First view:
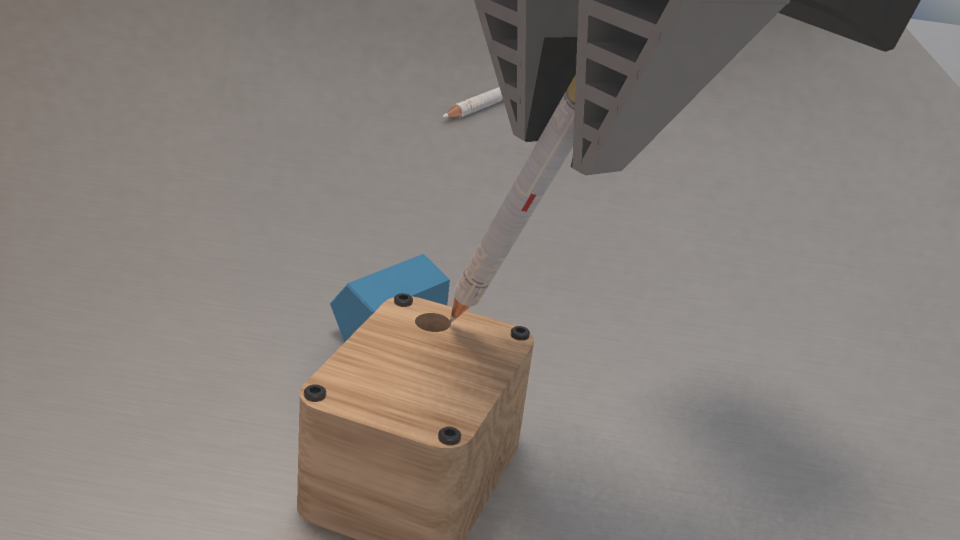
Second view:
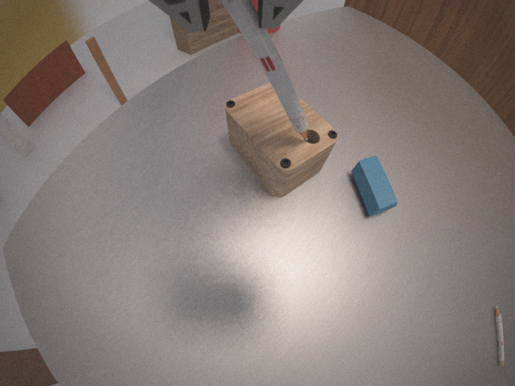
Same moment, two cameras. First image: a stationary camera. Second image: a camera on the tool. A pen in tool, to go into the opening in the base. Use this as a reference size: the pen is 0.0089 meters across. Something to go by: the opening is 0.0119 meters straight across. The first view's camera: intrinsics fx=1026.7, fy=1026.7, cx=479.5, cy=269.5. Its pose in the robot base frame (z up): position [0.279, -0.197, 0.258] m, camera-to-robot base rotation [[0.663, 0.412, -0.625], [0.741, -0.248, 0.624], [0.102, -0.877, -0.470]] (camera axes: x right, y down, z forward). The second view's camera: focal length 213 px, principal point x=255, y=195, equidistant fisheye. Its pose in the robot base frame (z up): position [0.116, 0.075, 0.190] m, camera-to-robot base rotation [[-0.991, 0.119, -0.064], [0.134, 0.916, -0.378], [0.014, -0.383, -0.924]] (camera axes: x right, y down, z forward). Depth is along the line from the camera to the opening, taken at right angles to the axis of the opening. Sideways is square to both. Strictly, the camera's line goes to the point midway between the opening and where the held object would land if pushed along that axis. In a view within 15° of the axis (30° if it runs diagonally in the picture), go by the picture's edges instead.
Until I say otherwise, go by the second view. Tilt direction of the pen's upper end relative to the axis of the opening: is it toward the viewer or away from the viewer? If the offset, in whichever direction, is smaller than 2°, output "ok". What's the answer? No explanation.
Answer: toward
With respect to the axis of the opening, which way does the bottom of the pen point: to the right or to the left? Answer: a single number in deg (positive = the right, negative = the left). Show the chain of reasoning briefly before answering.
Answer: Bottom at x=306, y=139
50 mm back along its center line: x=280, y=81
If it were straight, that would be at x=328, y=76
The difference has a component of 42.9 px to the left
At about 2.22 px/mm, that's 42.9 / 2.22 = 19.3 mm
Its upper end leans asin(19.3 / 50) = 23° that way, so its bottom points to the right
Answer: 23
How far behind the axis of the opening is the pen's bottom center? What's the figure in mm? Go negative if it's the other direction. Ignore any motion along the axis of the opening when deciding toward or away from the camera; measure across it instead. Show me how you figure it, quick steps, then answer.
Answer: The second view: bottom at x=306, y=139, opening at x=311, y=136
The first view: bottom at x=451, y=321, opening at x=433, y=322
Let g be the gap along the axis, d the offset away from the second view's camera, and s the offset to the right in the second view
s ≈ -2.0 mm
In the second view it looks -3.1 mm out along the axis: 0.66 g + 0.75 d + 0.01 s = -3.1
In the first view it looks 0.9 mm out along the axis: 0.86 g - 0.1 d + 0.51 s = 0.9
Solving: g = 1.6 mm, d = -5.5 mm
Answer: -5.5
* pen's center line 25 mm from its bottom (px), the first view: x=478, y=274
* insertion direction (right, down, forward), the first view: [-0.10, 0.88, 0.47]
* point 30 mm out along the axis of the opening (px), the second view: x=323, y=103
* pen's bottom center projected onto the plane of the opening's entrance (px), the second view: x=306, y=141
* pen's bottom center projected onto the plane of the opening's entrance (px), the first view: x=450, y=325
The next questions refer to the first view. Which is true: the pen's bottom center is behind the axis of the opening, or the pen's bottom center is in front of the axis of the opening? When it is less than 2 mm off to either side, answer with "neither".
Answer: neither
